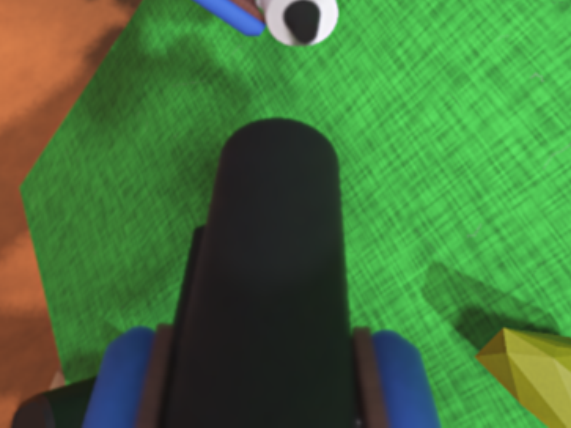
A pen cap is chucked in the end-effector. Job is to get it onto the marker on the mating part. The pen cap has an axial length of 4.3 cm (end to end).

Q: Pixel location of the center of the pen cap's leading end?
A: (278,166)

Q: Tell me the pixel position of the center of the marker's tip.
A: (306,33)

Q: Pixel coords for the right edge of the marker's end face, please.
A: (318,30)

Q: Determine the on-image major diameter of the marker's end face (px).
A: 25 px

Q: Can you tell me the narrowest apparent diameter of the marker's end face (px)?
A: 21 px

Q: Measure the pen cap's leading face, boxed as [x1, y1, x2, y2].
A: [219, 116, 338, 211]

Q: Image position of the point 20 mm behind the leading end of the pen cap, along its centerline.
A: (271,284)

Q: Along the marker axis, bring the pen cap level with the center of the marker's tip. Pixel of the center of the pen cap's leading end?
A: (270,98)

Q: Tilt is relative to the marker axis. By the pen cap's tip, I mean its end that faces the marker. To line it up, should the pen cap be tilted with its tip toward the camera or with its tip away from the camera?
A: Tilt it 5° with its tip toward the camera.

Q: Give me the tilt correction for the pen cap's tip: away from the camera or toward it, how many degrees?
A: Toward the camera, 5°

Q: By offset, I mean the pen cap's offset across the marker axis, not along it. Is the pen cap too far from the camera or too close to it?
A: Too far from the camera, by 10.6 mm.

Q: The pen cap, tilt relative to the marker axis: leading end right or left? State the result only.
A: right

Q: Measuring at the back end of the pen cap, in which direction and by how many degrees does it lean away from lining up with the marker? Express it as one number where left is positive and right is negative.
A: +7°

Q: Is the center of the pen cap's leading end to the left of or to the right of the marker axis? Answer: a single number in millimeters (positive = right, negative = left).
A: -7.2

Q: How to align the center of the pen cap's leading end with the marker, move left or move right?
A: right
